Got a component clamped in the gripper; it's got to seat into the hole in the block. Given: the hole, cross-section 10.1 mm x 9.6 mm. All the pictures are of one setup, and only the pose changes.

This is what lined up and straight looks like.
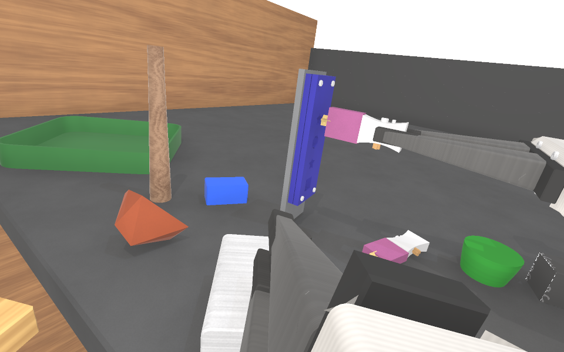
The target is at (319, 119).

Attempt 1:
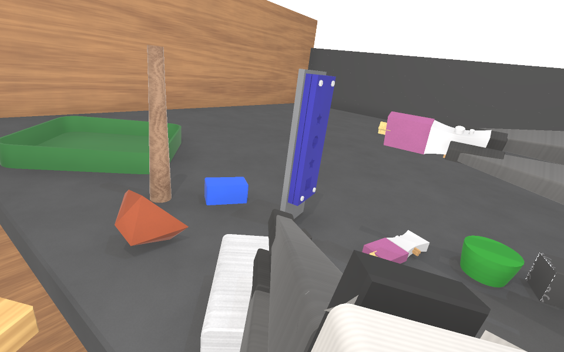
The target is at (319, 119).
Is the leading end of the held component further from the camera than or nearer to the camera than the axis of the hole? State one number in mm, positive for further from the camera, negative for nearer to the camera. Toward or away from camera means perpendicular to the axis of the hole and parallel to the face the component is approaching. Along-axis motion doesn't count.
-8.0
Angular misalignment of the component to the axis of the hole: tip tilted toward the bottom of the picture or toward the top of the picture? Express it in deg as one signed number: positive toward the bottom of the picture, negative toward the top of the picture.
0
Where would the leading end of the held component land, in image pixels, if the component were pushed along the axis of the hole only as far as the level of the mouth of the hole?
(316, 114)
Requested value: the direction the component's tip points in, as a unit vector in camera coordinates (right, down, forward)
[-0.84, -0.28, 0.47]

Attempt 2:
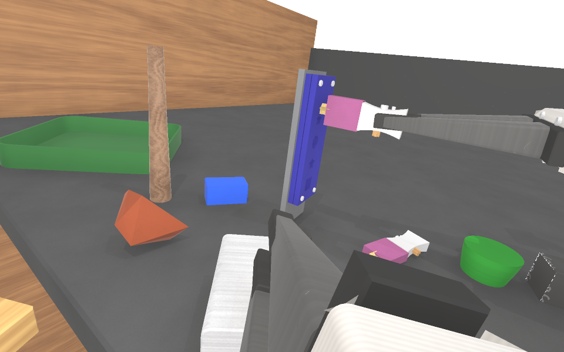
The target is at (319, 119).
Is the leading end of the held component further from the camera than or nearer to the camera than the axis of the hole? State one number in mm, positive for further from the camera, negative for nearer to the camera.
-1.3
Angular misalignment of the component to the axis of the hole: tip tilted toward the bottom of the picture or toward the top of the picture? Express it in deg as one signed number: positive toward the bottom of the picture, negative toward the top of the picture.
0
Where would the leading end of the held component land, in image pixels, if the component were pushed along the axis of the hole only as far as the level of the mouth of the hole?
(320, 108)
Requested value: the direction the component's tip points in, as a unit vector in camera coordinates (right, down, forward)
[-0.87, -0.27, 0.41]

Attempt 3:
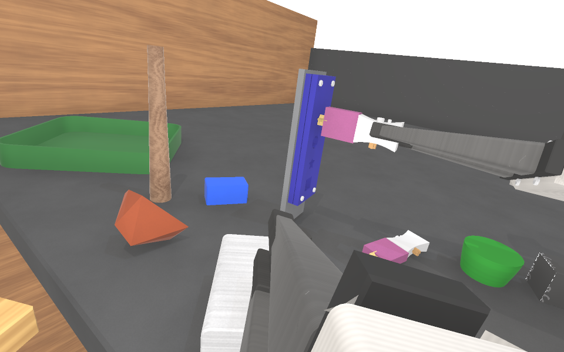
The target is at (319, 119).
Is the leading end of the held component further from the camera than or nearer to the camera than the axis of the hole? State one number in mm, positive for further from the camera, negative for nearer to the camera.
+0.1
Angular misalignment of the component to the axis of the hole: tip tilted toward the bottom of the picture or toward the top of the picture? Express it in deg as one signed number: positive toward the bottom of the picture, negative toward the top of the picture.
0
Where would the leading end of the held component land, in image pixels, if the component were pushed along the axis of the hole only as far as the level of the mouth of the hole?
(319, 119)
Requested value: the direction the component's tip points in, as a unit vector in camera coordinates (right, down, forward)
[-0.85, -0.28, 0.44]

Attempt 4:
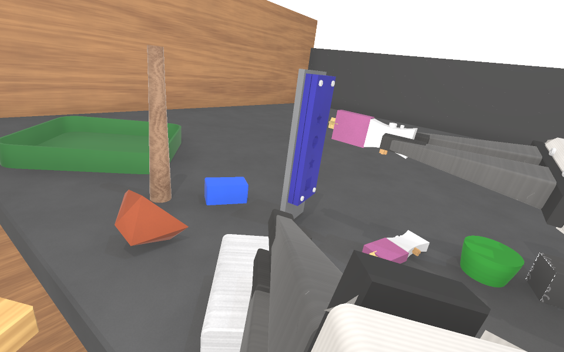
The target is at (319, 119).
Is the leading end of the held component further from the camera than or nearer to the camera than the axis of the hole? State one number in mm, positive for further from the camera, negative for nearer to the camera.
+2.1
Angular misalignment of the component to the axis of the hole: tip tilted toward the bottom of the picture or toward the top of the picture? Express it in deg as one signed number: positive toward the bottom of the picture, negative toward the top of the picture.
-2
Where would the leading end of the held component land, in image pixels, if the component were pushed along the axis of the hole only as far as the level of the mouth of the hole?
(319, 120)
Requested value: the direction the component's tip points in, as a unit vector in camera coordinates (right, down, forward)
[-0.81, -0.32, 0.49]

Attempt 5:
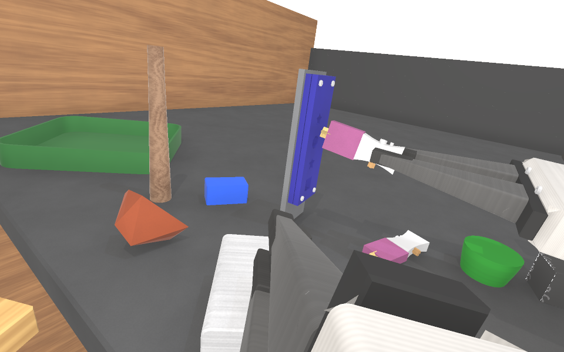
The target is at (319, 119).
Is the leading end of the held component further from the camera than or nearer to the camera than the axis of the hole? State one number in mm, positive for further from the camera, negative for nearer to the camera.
+1.8
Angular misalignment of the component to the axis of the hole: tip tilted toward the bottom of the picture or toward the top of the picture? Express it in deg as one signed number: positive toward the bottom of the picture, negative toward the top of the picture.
-7
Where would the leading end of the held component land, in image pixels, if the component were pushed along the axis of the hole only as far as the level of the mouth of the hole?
(317, 130)
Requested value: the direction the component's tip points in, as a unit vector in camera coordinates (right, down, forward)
[-0.86, -0.39, 0.33]

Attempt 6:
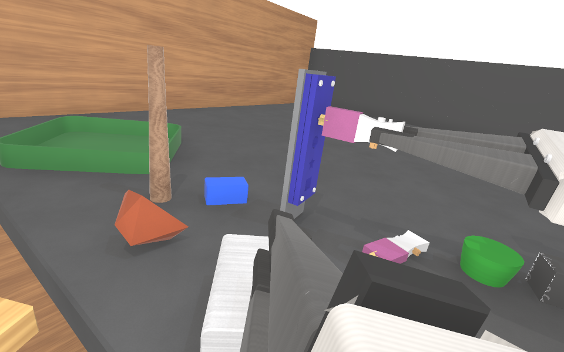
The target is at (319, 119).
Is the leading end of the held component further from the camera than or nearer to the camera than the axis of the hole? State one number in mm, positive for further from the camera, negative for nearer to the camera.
0.0
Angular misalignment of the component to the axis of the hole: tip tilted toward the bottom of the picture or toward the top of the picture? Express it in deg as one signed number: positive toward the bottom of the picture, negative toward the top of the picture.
0
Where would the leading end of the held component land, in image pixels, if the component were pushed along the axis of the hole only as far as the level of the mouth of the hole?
(319, 119)
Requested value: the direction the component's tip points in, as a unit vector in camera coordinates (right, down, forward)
[-0.85, -0.28, 0.44]

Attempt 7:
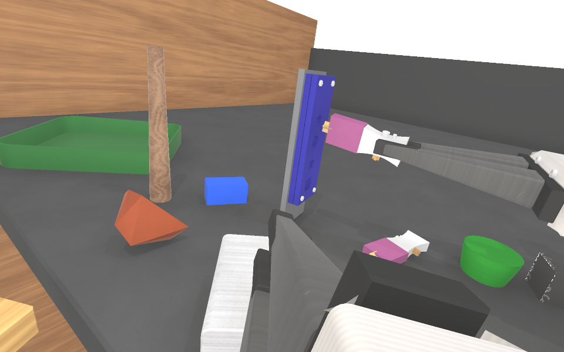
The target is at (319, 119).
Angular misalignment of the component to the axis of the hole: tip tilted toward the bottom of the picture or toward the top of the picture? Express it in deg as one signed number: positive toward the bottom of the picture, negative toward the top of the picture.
-5
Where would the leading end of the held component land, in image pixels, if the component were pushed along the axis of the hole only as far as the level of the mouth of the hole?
(317, 124)
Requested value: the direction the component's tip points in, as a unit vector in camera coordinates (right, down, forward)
[-0.84, -0.36, 0.40]
